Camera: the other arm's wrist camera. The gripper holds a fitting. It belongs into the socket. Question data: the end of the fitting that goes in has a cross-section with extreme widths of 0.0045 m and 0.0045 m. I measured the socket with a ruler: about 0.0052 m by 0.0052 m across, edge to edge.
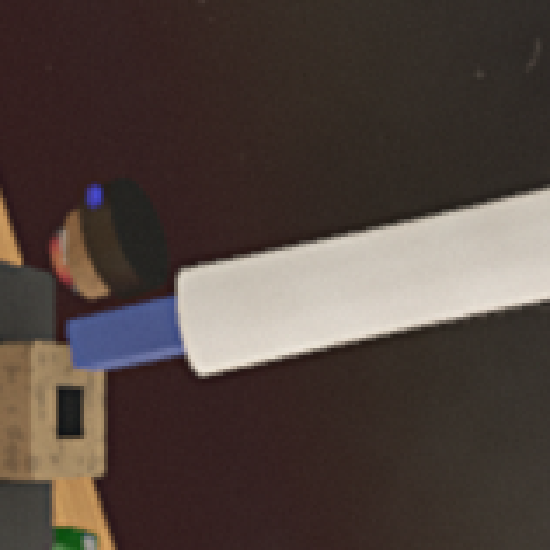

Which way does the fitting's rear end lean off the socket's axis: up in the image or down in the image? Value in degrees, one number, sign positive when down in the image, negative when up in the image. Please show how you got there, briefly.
Leading end at x=79, y=347
30 mm back along its center line: x=402, y=276
If it were straight, that would be at x=396, y=330
The difference has a component of 56.8 px up in the image
At about 12.27 px/mm, that's 56.8 / 12.27 = 4.6 mm
Its rear end leans asin(4.6 / 30) = 9° that way, so its leading end points down in the image
=> -9
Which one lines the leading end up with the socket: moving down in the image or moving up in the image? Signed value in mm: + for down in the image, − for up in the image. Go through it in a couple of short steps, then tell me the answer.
Leading end at x=79, y=347, socket at x=69, y=411
Gap along the axis ≈ 0.8 mm
Pushed straight in, it lands at x=72, y=347
Its miss has a component of 63.9 px up in the image
Scale that way ≈ 10.3 px/mm
Offset = 63.9 / 10.3 = 6.2 mm
=> 6.2
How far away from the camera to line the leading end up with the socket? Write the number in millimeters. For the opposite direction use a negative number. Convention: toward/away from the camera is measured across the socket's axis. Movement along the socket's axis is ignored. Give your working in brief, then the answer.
Leading end at x=79, y=347, socket at x=69, y=411
Gap along the axis ≈ 0.8 mm
Pushed straight in, it lands at x=72, y=347
Its miss has a component of 4.7 px farther from the camera
Scale that way ≈ 5.59 px/mm
Offset = 4.7 / 5.59 = 0.8 mm
=> -0.8
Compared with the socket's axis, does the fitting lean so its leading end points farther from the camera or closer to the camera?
Closer
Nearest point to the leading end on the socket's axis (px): x=76, y=411
